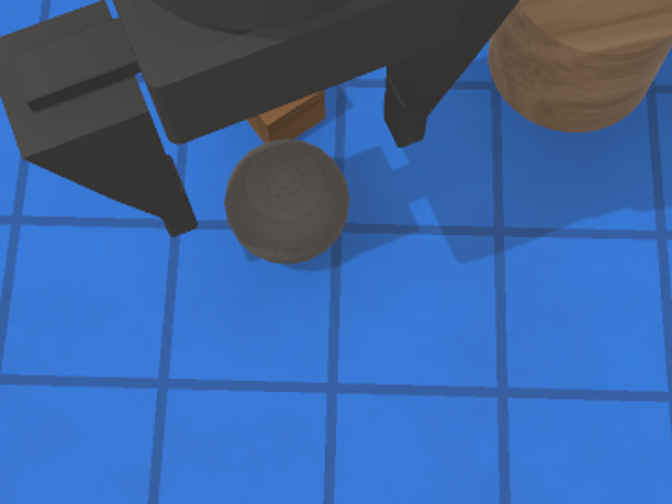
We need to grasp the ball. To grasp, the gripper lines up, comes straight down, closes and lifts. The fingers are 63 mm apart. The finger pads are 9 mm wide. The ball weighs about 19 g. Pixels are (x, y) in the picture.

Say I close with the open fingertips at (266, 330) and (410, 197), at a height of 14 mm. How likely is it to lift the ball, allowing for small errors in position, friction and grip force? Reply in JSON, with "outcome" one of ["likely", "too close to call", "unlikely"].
{"outcome": "unlikely"}
